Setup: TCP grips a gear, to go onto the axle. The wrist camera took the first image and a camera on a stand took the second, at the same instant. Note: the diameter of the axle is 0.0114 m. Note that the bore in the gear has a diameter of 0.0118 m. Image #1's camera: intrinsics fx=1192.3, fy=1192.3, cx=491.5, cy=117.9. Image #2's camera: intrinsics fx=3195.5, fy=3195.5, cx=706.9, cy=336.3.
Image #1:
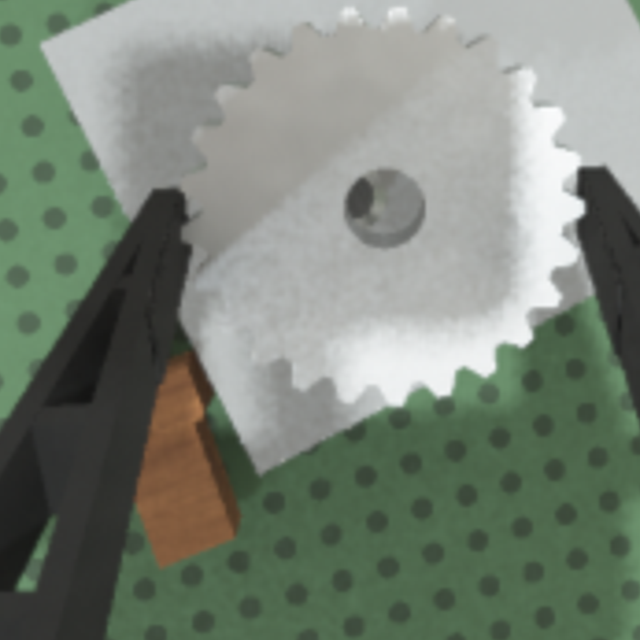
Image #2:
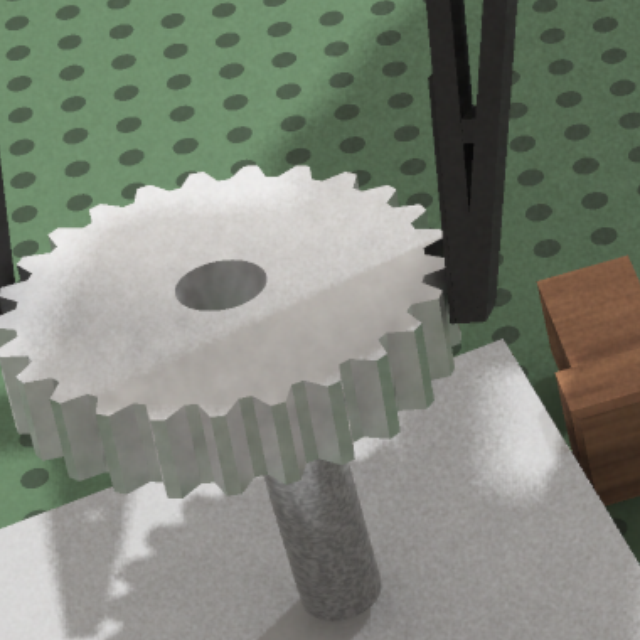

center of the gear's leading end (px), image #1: [384, 196]
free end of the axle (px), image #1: [351, 196]
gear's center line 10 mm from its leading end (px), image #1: [384, 206]
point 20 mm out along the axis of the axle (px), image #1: [352, 198]
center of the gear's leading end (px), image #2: [236, 361]
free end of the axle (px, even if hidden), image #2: [285, 398]
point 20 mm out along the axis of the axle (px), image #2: [253, 284]
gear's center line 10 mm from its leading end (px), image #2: [223, 297]
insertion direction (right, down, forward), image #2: [0.12, 0.73, 0.67]
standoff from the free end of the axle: 0.007 m
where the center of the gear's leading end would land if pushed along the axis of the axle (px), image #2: [248, 400]
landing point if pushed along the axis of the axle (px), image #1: [382, 196]

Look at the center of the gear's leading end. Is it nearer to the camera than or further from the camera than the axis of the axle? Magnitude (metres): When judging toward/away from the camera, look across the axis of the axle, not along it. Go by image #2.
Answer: further, 0.002 m

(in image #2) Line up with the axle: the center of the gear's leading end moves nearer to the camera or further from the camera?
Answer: nearer

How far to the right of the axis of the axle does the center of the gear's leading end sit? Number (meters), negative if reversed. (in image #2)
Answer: -0.005

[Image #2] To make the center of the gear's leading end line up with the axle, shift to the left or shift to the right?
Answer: right

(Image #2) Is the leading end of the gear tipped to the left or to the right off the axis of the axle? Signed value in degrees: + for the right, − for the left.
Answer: -4.2

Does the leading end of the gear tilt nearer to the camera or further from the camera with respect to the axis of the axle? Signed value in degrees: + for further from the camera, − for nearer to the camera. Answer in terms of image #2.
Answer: -7.1

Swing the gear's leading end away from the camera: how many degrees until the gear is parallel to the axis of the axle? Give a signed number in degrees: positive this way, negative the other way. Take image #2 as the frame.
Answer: +7.1
